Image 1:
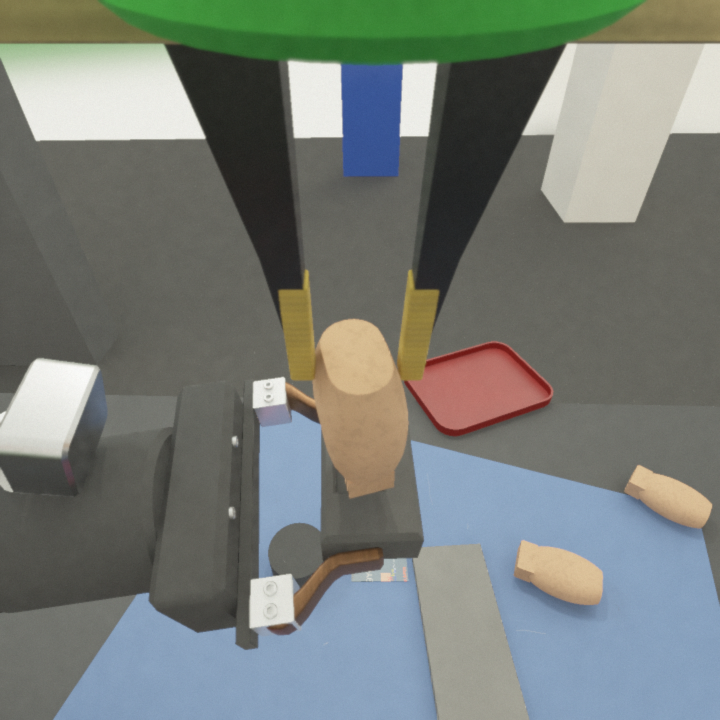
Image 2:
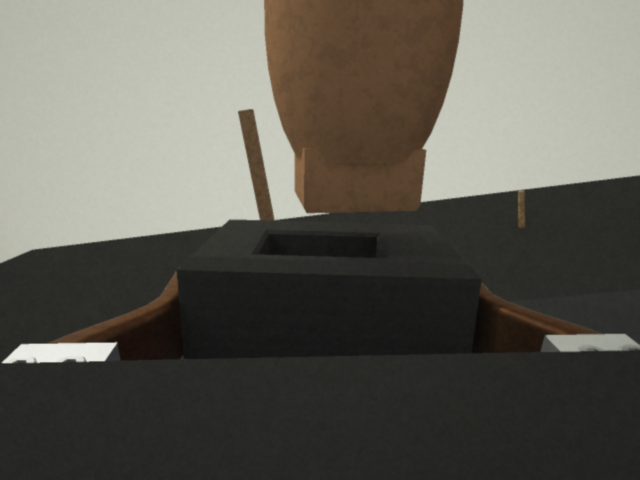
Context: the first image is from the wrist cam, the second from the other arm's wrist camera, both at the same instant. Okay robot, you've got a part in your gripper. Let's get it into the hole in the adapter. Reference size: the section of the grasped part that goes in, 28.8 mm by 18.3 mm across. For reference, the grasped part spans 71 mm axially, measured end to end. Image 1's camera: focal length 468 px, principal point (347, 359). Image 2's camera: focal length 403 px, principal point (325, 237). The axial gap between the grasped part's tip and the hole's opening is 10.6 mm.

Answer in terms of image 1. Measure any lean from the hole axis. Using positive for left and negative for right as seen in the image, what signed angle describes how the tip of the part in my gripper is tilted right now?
-3°

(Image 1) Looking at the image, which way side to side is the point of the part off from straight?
Right

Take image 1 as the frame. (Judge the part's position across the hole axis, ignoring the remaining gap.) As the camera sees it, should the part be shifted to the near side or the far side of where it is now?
the far side

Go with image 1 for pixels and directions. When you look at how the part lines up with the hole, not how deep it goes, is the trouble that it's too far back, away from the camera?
No

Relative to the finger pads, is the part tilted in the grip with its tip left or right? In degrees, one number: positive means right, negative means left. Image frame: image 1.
3

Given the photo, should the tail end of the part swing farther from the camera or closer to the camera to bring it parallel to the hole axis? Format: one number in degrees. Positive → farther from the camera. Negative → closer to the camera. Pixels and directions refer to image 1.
0

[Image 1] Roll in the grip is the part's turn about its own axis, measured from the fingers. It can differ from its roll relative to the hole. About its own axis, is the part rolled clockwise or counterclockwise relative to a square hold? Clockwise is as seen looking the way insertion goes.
counterclockwise

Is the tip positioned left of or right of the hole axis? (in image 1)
right

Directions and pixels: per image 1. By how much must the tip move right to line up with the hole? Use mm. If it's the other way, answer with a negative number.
-2.1

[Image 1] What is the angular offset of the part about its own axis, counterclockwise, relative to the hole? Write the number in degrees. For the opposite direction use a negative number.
12
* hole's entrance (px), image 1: (357, 457)
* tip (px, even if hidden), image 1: (362, 462)
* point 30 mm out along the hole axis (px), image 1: (359, 422)
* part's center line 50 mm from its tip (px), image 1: (358, 394)
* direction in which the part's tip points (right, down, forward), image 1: [0.05, 0.63, 0.77]
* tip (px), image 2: (353, 203)
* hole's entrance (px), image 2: (322, 242)
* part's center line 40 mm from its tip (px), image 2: (362, 32)
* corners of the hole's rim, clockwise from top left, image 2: (269, 230), (377, 233), (386, 257), (256, 253)
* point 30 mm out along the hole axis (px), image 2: (325, 124)
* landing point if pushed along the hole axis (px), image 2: (351, 241)
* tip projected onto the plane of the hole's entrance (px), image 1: (361, 473)

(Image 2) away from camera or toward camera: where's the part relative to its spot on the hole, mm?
away from camera, 1.6 mm
